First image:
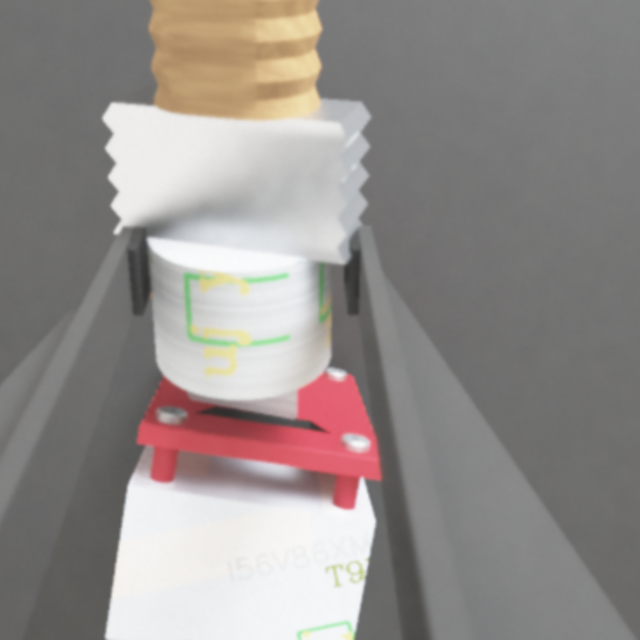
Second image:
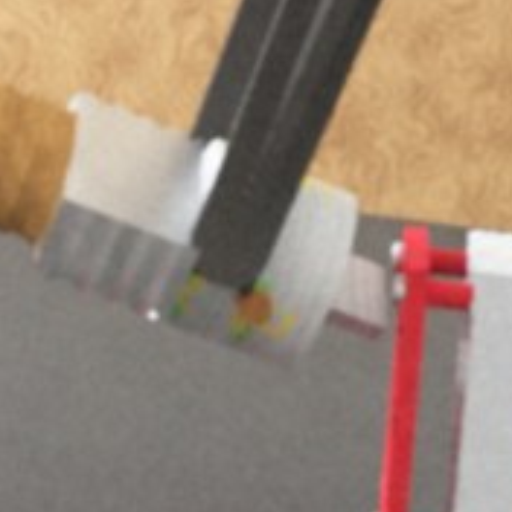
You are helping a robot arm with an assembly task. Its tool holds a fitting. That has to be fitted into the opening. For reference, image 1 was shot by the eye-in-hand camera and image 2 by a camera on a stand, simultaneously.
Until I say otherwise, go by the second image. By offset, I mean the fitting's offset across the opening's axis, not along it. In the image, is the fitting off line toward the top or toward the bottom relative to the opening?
Toward the top
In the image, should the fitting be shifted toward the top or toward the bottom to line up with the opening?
Toward the bottom
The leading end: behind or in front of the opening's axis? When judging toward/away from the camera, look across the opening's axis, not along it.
In front
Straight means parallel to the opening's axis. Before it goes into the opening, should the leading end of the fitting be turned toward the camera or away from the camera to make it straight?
toward
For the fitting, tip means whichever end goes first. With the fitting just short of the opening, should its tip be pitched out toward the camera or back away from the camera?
Out toward the camera
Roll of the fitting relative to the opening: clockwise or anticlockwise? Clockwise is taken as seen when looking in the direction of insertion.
Clockwise
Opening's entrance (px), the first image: (263, 418)
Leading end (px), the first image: (245, 403)
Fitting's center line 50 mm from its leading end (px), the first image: (239, 180)
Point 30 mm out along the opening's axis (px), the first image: (286, 283)
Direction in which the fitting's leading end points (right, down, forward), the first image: [0.00, 0.91, 0.42]
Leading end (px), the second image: (380, 307)
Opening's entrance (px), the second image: (398, 326)
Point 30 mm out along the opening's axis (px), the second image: (241, 311)
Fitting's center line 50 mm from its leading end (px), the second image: (131, 208)
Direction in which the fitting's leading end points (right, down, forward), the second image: [0.89, 0.32, 0.34]
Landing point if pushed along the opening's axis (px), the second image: (400, 309)
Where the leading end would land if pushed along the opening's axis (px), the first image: (242, 421)
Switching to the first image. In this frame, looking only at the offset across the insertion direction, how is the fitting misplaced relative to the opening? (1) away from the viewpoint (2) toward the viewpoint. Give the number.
2
